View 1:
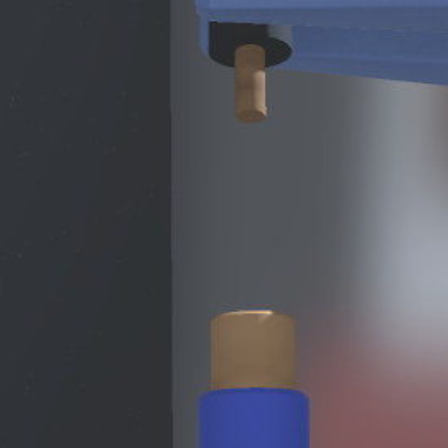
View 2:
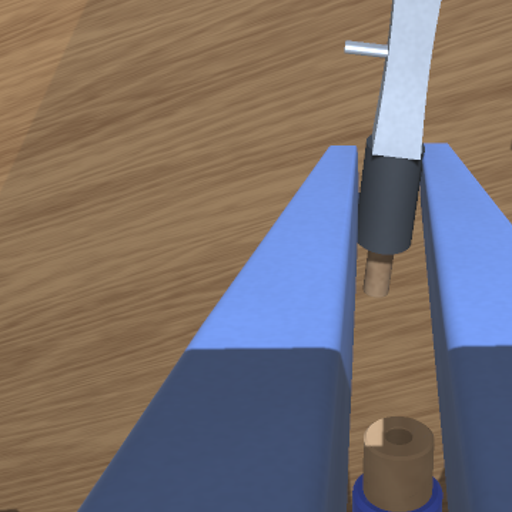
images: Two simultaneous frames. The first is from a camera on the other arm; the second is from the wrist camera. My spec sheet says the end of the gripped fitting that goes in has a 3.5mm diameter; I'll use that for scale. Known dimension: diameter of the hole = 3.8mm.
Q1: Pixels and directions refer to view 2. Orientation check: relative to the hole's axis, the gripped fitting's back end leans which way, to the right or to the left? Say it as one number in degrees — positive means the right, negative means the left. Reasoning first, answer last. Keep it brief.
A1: Tip at (375, 291)
30 mm back along its center line: (404, 79)
If it were straight, that would be at (378, 77)
The difference has a component of 25.8 px to the right
At about 7.97 px/mm, that's 25.8 / 7.97 = 3.2 mm
Its back end leans asin(3.2 / 30) = 6° that way, so its tip points to the left
=> 6
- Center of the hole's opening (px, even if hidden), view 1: (253, 318)
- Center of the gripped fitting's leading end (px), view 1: (250, 116)
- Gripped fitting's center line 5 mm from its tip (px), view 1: (250, 76)
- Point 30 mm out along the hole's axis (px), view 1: (251, 67)
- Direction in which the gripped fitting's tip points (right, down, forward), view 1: [0.00, 0.99, -0.14]
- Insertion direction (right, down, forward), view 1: [0.01, 1.00, -0.04]
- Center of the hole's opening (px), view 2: (398, 435)
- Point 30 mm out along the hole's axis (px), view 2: (403, 243)
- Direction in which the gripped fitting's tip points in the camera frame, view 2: [-0.11, 0.94, 0.32]
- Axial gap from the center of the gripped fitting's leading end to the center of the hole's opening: 22.8 mm
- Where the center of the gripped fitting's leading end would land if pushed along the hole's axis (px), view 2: (373, 434)
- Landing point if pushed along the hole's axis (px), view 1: (251, 312)
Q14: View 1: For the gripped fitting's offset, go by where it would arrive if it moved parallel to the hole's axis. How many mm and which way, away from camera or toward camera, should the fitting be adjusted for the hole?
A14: 3.6 mm away from the camera.
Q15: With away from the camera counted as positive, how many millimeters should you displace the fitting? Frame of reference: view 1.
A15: 3.6 mm
